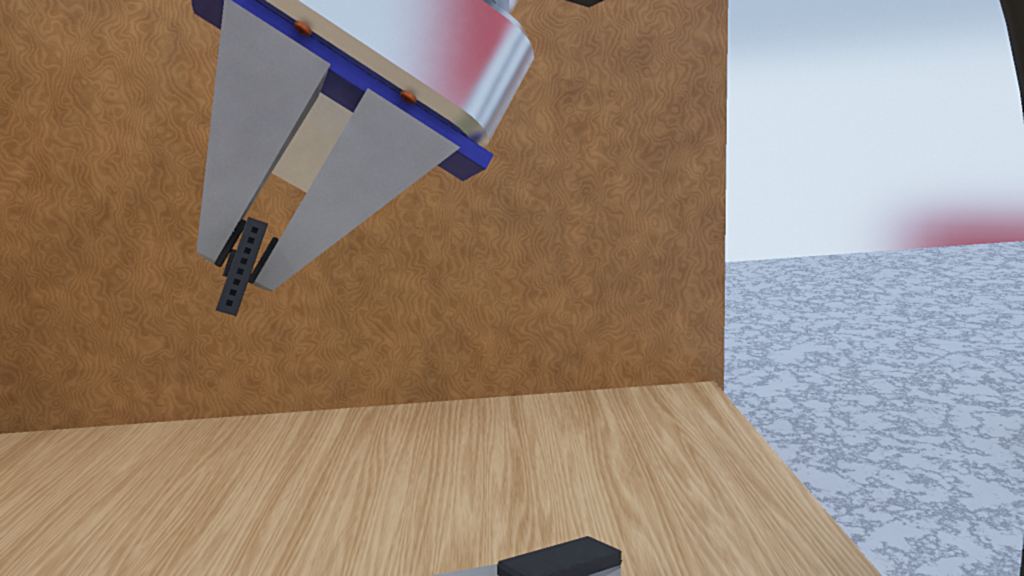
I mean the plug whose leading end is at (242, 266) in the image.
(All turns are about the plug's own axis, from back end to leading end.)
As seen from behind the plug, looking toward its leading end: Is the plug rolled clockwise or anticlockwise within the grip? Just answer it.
Clockwise
